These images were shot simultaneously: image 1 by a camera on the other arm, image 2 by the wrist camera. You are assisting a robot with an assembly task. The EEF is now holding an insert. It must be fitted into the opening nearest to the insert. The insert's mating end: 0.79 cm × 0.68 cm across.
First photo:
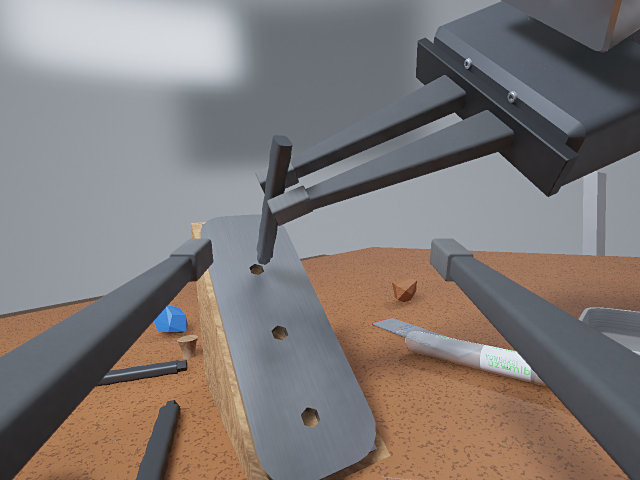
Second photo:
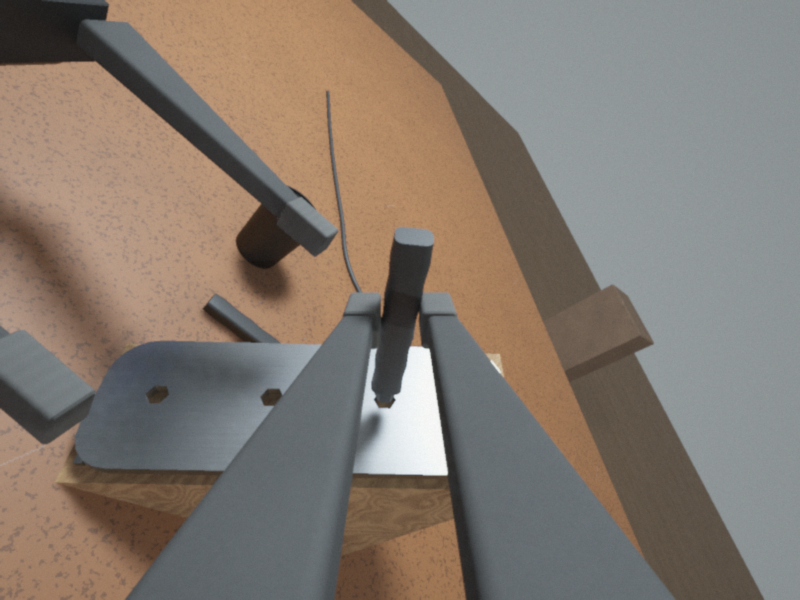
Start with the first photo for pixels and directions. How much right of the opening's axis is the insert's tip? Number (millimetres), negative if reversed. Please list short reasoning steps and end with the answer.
Tip at x=263, y=260, opening at x=256, y=269
Gap along the axis ≈ 7.6 mm
Pushed straight in, it lands at x=261, y=269
Its miss has a component of 4.4 px right
Scale that way ≈ 1.69 px/mm
Offset = 4.4 / 1.69 = 2.6 mm
Final answer: 2.6
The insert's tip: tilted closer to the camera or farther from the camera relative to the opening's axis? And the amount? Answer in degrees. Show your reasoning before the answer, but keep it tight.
Tip at x=263, y=260
50 mm back along its center line: x=275, y=187
If it were straight, that would be at x=279, y=192
The difference has a component of 4.1 px farther from the camera
At about 1.19 px/mm, that's 4.1 / 1.19 = 3.4 mm
Its back end leans asin(3.4 / 50) = 4° that way, so its tip points closer to the camera
Final answer: closer, 4 deg
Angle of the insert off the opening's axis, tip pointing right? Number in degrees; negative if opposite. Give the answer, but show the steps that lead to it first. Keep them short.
Tip at x=263, y=260
50 mm back along its center line: x=275, y=187
If it were straight, that would be at x=279, y=192
The difference has a component of 5.1 px left
At about 2.06 px/mm, that's 5.1 / 2.06 = 2.5 mm
Its back end leans asin(2.5 / 50) = 3° that way, so its tip points right
Final answer: 3
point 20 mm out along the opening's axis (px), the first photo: x=261, y=246
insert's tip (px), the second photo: x=384, y=395
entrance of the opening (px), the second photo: x=384, y=399
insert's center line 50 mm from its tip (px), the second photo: x=401, y=302
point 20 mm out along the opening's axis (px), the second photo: x=385, y=369
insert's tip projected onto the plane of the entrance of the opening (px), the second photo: x=384, y=405
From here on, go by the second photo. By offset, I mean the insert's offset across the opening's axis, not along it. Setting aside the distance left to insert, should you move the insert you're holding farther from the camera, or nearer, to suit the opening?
Farther
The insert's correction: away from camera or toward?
Away from the camera.
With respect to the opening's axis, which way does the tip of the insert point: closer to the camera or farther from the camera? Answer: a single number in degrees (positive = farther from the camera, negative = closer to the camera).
-1
